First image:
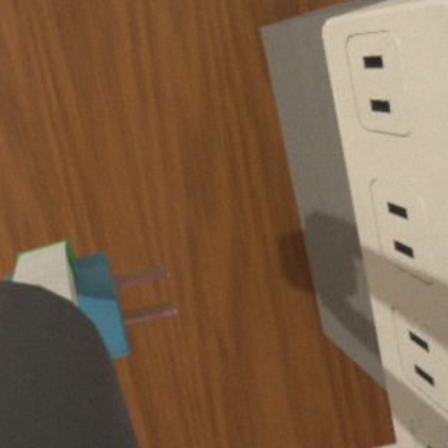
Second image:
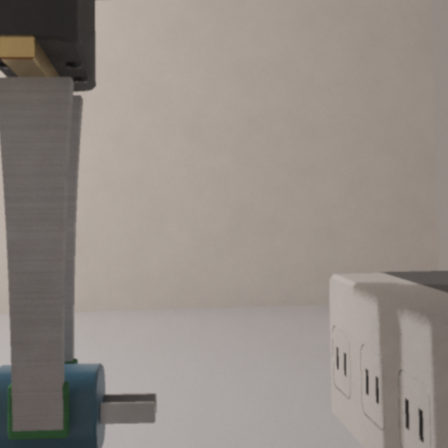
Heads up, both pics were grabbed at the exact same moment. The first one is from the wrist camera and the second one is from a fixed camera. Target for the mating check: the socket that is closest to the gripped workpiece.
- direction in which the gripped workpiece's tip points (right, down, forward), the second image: [1.00, -0.02, 0.01]
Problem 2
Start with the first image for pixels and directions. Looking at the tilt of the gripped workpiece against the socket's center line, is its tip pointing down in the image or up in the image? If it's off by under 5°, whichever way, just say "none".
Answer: none
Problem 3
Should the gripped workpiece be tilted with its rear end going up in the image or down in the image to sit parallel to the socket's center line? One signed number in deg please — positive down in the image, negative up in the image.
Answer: 3
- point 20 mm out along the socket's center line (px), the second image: (311, 387)
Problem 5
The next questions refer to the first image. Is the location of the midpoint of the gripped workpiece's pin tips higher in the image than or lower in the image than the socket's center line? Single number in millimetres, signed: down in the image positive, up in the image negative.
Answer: -1.9
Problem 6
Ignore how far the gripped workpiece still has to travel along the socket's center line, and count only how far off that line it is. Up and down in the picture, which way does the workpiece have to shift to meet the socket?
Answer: Down
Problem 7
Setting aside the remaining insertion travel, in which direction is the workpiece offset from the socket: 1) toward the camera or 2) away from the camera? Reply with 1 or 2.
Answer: 2
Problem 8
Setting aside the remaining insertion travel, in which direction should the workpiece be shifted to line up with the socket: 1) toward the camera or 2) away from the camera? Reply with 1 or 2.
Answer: 1
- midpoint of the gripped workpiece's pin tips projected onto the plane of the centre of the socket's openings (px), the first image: (390, 226)
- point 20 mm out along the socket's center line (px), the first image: (334, 248)
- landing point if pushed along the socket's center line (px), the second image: (372, 401)
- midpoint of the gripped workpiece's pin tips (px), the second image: (155, 407)
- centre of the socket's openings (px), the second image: (372, 386)
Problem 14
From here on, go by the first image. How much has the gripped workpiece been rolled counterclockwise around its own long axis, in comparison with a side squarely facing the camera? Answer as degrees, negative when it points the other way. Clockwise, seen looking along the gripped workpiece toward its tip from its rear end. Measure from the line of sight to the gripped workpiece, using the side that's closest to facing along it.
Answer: -27
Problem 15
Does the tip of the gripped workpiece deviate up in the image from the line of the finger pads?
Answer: no
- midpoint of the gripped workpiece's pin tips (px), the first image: (170, 288)
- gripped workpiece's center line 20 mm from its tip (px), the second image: (93, 408)
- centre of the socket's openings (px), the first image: (400, 230)
